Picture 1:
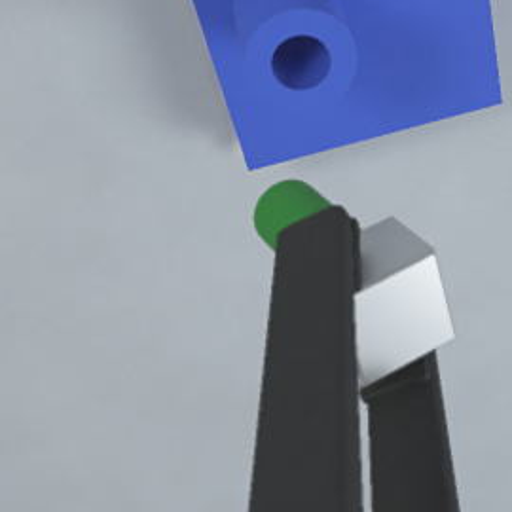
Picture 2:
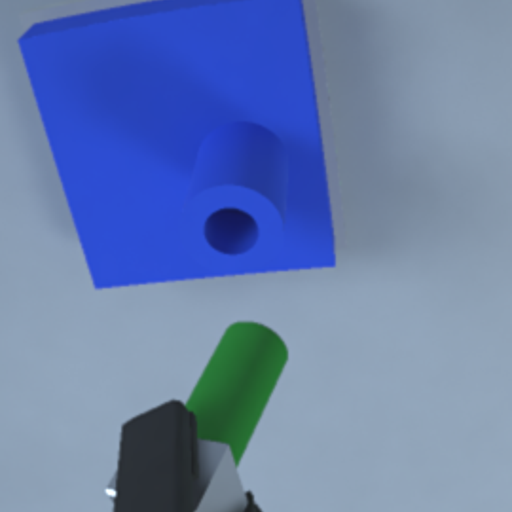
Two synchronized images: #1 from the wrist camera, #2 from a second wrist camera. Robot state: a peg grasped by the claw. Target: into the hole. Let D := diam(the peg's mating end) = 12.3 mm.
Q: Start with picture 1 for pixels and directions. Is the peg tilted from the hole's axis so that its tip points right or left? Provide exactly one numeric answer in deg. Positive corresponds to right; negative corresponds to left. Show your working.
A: Tip at (285,211)
30 mm back along its center line: (363,285)
If it were straight, that would be at (308,325)
The difference has a component of 63.3 px right
At about 6.93 px/mm, that's 63.3 / 6.93 = 9.1 mm
Its tail end leans asin(9.1 / 30) = 18° that way, so its tip points left
Answer: -18
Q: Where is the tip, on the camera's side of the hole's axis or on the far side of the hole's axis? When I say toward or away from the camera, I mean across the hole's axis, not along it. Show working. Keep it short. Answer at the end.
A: Picture 1: tip at (285,211), hole at (301,63)
Picture 2: tip at (258,342), hole at (231,231)
Let g be the gap along the axis, d the offset away from picture 1's camera, and s the offset to the right in picture 1
s ≈ -9.5 mm
In picture 1 it looks 23.2 mm out along the axis: 0.43 g + 0.9 d + 0.05 s = 23.2
In picture 2 it looks 18.6 mm out along the axis: 0.52 g - 0.82 d + 0.24 s = 18.6
Solving: g = 46.6 mm, d = 4.1 mm
Answer: far side
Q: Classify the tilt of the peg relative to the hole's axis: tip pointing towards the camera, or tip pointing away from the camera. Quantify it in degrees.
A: away, 7°
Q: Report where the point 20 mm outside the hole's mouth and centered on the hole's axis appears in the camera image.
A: (314,107)
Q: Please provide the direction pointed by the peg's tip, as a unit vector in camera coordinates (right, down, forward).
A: [-0.45, -0.37, 0.81]
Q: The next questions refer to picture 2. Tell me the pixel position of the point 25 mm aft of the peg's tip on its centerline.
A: (203,449)
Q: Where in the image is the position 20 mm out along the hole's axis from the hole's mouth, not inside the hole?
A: (222,280)
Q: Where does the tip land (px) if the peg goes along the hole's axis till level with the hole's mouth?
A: (271,213)
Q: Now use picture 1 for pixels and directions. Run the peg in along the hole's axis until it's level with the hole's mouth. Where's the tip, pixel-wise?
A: (261,89)
